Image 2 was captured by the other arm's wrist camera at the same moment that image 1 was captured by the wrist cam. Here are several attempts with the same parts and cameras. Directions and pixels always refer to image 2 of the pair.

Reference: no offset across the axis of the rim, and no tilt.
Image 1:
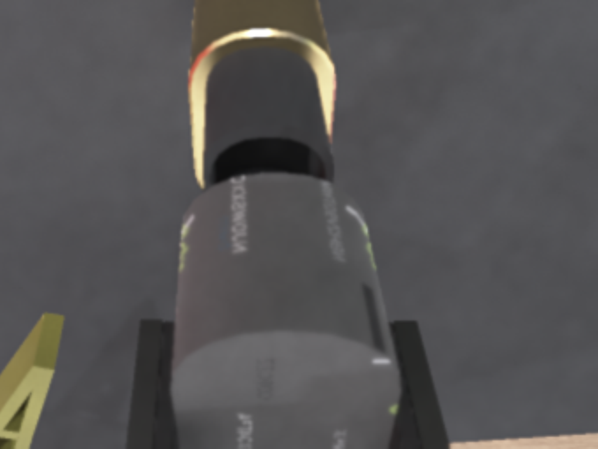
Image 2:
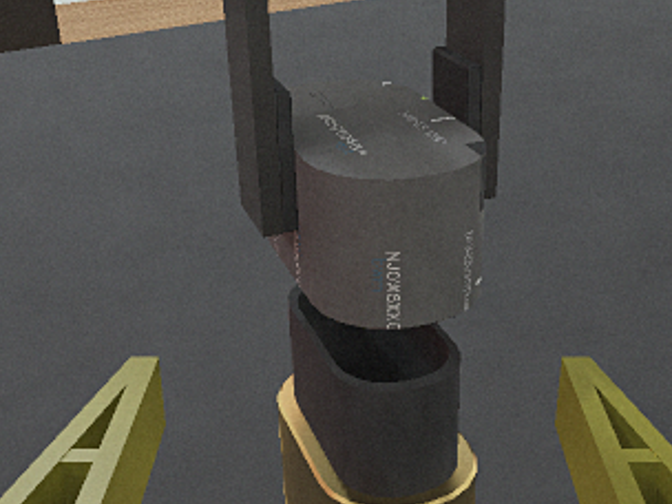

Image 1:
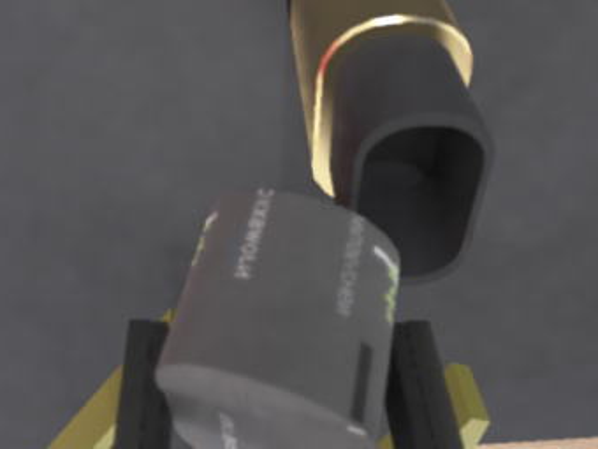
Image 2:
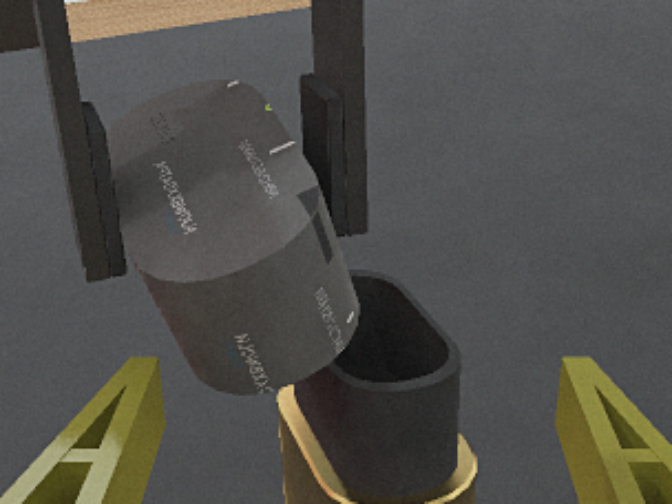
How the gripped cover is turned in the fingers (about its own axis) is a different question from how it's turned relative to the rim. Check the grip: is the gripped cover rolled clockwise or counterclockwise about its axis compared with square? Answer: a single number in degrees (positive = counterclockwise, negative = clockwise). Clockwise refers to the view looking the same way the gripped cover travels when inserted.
2
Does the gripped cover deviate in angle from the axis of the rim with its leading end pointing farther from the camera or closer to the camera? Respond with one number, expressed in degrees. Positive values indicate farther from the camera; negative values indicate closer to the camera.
16
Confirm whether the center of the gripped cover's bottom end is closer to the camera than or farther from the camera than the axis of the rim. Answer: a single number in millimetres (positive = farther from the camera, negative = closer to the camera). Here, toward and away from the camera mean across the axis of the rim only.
-6.4
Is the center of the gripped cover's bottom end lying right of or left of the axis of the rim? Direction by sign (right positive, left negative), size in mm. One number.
-19.0
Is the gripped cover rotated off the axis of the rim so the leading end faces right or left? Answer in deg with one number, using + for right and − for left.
13
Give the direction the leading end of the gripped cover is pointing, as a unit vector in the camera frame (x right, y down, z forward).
[0.23, 0.67, 0.70]

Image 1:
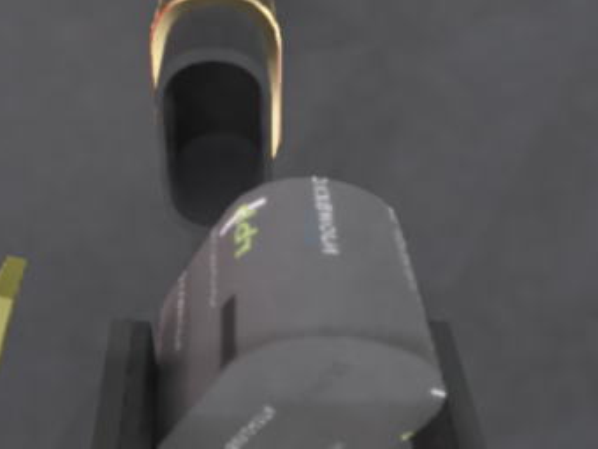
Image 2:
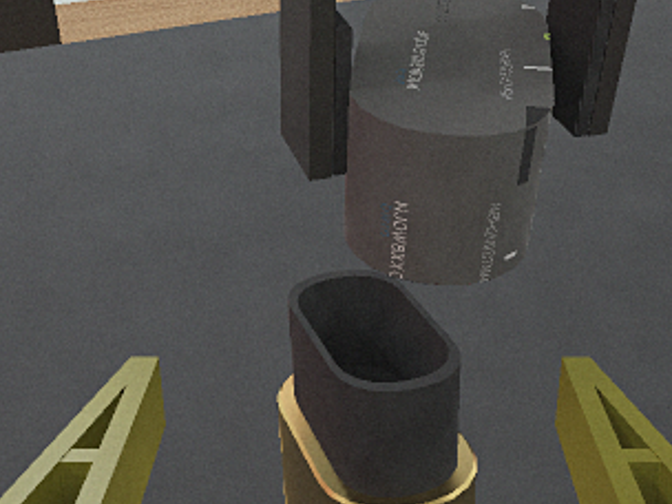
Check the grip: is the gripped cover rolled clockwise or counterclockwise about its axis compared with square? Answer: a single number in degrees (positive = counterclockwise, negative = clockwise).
-26
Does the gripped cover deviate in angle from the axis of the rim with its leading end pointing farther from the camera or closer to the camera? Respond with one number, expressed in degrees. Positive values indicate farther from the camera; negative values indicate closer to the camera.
10
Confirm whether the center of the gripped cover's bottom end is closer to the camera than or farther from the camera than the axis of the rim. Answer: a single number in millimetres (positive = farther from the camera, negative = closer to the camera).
-3.2
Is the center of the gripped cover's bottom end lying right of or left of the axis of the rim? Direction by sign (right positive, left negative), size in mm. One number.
11.2
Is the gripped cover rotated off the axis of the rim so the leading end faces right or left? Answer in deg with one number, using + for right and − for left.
-4
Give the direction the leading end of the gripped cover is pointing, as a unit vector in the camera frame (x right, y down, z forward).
[-0.04, 0.77, 0.64]

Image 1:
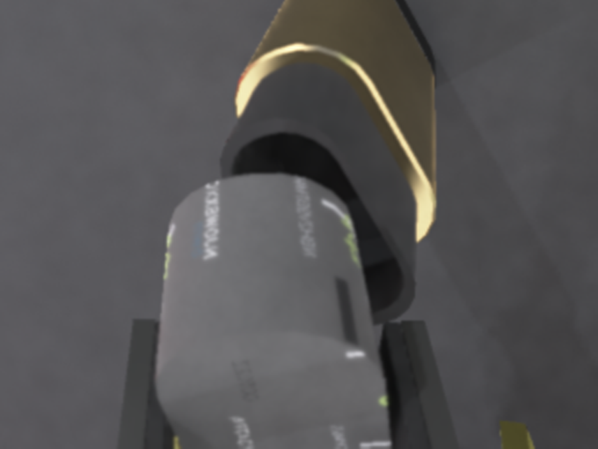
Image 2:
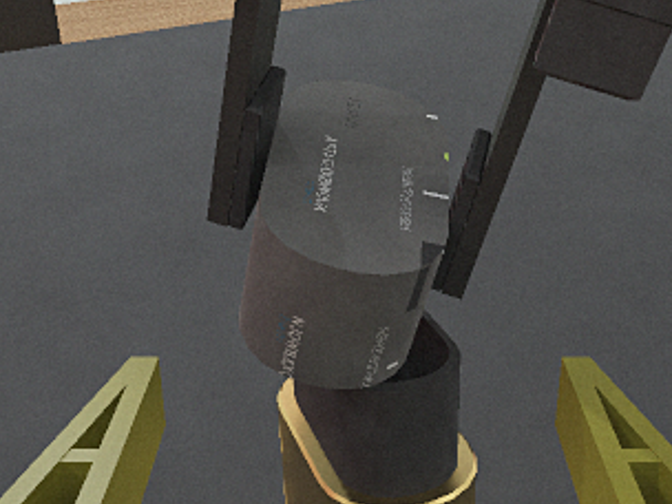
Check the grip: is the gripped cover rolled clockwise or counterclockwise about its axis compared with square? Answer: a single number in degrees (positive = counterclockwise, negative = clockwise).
9
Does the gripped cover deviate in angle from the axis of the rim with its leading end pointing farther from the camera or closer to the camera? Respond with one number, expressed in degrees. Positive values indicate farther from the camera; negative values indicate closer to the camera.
15
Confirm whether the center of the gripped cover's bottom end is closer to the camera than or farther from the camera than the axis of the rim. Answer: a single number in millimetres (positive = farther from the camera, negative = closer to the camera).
-2.3
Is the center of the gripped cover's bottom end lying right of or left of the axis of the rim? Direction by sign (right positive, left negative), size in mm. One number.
-6.1
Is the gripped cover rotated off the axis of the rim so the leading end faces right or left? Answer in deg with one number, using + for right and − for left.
-13
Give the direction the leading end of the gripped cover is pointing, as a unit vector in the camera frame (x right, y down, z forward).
[-0.20, 0.70, 0.68]

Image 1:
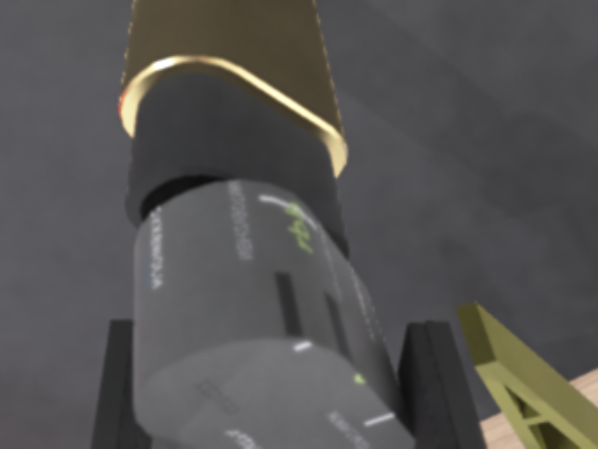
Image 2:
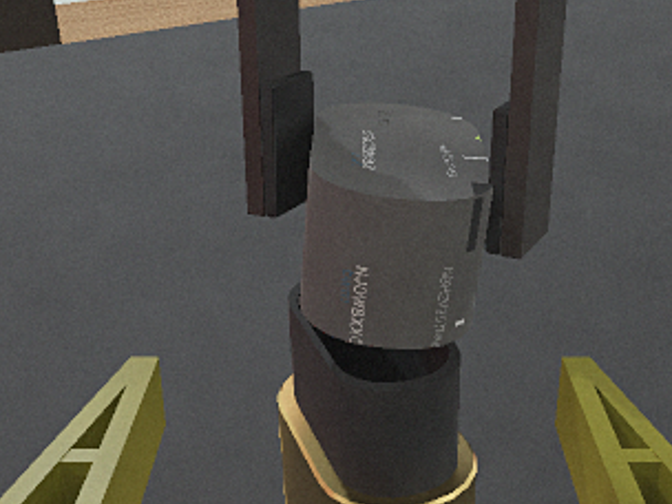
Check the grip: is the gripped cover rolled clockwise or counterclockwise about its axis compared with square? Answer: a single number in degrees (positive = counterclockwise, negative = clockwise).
27
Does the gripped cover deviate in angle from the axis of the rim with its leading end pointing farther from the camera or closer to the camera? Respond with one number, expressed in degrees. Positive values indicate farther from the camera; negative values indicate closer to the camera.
-2
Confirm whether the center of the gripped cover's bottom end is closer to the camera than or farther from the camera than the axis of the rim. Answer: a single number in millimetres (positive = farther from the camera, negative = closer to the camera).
-0.4
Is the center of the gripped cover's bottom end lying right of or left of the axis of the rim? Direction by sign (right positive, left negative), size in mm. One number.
2.6
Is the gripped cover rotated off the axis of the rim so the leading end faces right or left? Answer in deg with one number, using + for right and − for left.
-7
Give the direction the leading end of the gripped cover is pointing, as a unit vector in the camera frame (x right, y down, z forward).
[-0.09, 0.88, 0.46]

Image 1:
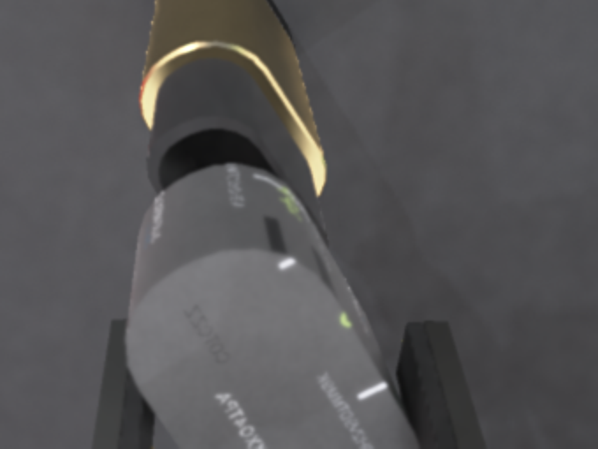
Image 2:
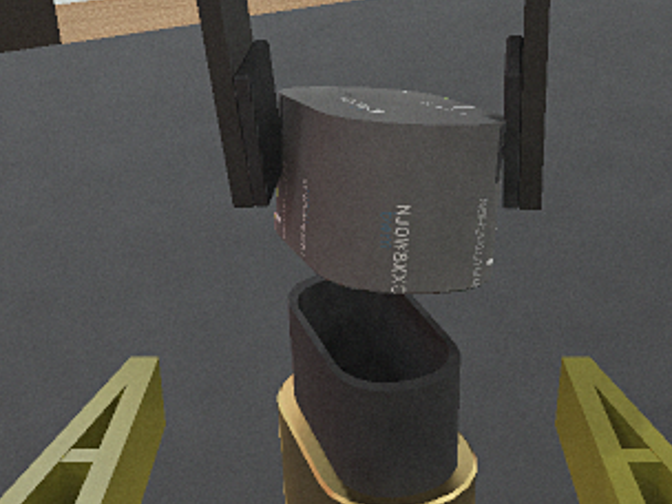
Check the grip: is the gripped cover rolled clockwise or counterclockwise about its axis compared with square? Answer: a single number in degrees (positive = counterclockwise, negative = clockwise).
27
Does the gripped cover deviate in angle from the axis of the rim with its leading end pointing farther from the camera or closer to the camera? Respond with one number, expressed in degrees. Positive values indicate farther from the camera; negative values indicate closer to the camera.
-11
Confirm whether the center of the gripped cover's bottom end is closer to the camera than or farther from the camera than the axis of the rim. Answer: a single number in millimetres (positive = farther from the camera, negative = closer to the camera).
-4.0
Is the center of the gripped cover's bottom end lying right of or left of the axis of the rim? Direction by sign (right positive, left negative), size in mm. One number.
1.4
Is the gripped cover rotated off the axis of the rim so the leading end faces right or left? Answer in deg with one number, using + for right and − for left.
-4
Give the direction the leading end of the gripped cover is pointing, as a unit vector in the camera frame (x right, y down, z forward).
[-0.05, 0.95, 0.32]
